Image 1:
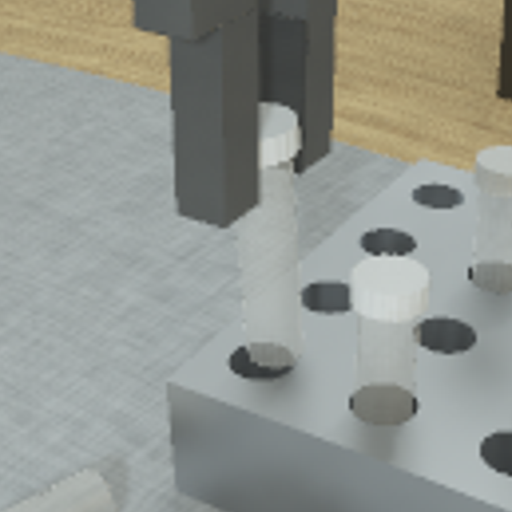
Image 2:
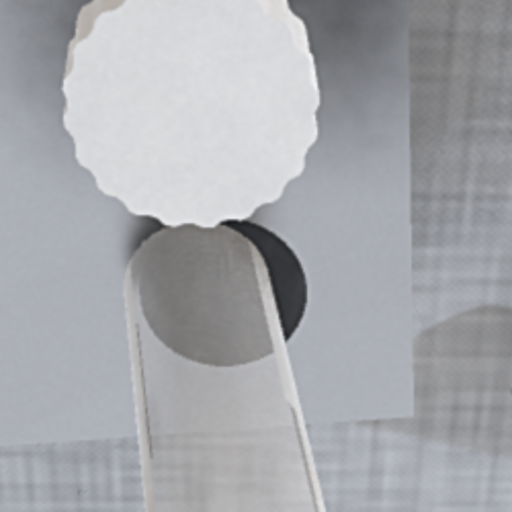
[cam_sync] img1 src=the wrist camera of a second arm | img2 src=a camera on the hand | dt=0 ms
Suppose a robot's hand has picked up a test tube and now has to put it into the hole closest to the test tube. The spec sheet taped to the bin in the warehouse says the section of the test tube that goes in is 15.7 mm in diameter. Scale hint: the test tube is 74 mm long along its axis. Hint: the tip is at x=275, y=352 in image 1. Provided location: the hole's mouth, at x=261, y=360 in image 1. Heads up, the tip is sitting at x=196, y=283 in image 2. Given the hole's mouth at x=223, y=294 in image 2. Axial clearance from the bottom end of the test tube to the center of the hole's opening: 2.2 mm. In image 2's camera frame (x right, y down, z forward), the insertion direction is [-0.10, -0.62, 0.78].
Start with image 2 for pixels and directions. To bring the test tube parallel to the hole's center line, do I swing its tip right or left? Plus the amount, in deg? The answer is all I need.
4° right

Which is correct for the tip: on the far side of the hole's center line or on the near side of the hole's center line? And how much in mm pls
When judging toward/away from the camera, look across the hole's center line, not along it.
2.6 mm to the near side
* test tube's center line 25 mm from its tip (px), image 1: x=270, y=280
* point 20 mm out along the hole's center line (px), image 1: x=260, y=301
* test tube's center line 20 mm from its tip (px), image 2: x=212, y=379
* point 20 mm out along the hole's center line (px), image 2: x=227, y=389
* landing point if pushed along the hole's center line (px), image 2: x=196, y=273
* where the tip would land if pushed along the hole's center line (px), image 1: x=275, y=358

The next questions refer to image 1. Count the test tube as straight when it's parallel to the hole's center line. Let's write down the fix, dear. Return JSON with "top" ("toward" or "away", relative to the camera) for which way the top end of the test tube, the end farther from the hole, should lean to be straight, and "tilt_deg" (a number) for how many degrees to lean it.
{"top": "away", "tilt_deg": 3}

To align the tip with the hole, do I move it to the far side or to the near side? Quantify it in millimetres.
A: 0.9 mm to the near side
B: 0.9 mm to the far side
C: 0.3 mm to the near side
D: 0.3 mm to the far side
A

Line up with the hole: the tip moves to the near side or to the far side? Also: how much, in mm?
0.9 mm to the near side
